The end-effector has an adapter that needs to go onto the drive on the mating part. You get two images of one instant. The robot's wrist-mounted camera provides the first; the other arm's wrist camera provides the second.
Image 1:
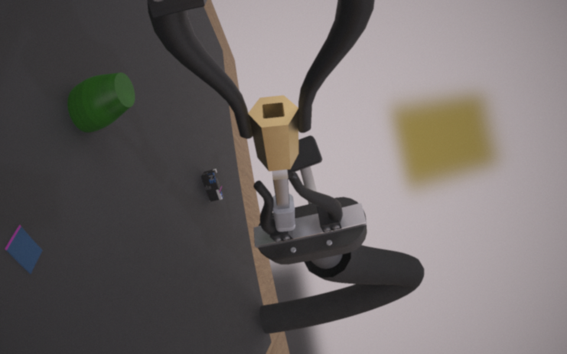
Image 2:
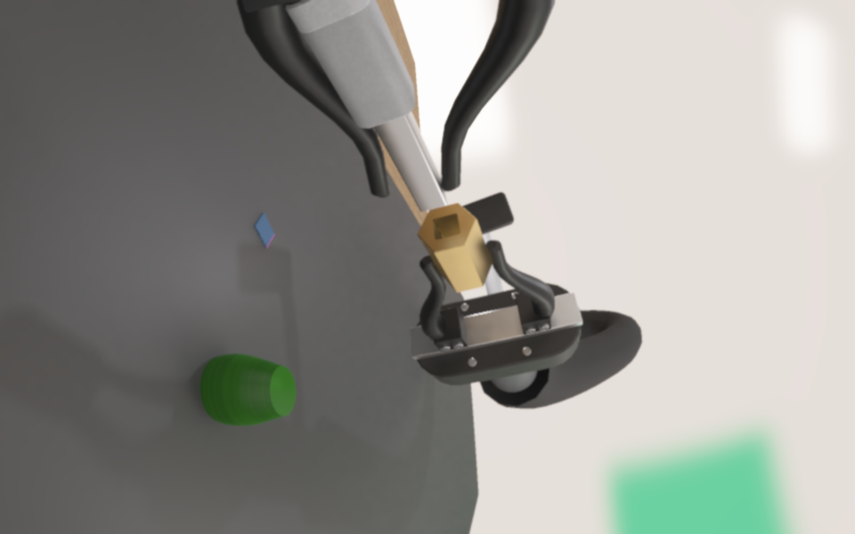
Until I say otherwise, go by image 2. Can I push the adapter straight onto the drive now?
Yes. It's lined up and straight, so guide it straight on.

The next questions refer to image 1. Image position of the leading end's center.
[278, 155]

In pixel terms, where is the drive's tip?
[279, 172]

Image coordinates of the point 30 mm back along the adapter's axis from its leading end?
[274, 118]

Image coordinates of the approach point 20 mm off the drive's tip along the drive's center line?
[277, 153]

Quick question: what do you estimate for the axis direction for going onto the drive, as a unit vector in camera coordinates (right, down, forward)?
[0.05, 0.53, 0.84]

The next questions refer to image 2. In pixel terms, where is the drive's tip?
[432, 197]

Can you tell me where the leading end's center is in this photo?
[446, 226]

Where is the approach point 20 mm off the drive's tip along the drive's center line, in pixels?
[447, 229]

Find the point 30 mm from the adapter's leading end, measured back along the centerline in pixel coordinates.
[464, 264]

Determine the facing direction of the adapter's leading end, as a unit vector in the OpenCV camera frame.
[-0.30, -0.47, -0.83]

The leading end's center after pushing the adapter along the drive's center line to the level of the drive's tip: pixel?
[432, 197]

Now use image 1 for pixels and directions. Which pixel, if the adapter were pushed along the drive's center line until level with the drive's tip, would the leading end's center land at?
[279, 172]
